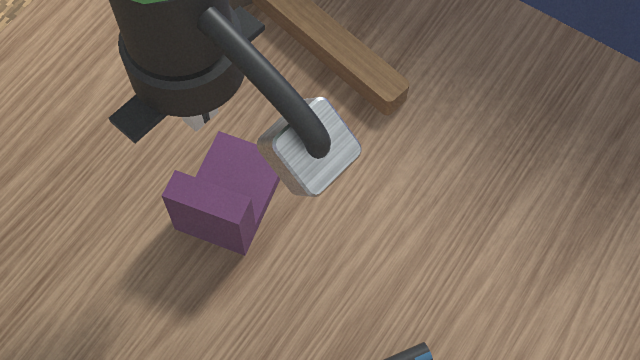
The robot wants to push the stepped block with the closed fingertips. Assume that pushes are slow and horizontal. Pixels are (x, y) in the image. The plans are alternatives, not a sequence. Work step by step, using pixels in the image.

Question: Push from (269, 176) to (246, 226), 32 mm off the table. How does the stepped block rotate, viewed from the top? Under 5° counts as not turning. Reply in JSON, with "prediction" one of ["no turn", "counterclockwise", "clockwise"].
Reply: Center of mass: (221, 200)
Looking along the push, its line passes 28 mm left of the center of mass.
Pushing on the left turns it clockwise.
Answer: {"prediction": "clockwise"}

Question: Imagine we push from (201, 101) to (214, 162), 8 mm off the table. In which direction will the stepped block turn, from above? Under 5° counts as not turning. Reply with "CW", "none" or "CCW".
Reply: Center of mass: (221, 200)
The line of the push goes through the center of mass.
The fingertip meets that side 55° from head-on, so it slides along it, and the force ends up left of the center of mass.
That turns it clockwise.
Answer: CW
